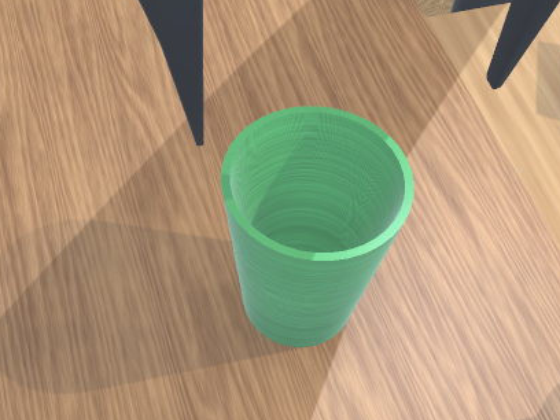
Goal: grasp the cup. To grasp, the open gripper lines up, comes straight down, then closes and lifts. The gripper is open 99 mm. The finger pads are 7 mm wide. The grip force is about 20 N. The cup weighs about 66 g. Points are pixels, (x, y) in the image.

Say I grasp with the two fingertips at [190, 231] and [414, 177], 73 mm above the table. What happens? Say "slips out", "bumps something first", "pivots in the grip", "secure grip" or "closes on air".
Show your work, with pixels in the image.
Way in: clear.
The fingers overlap it by 23 mm from their tips.
Width at the pads: 74 mm
Once gripped, the pads press on it about 5° from head-on.
Weight: about 66 g
Center of mass: [305, 247], 5 mm horizontally from the middle of where it's gripped
The pads can hold that.
Answer: secure grip
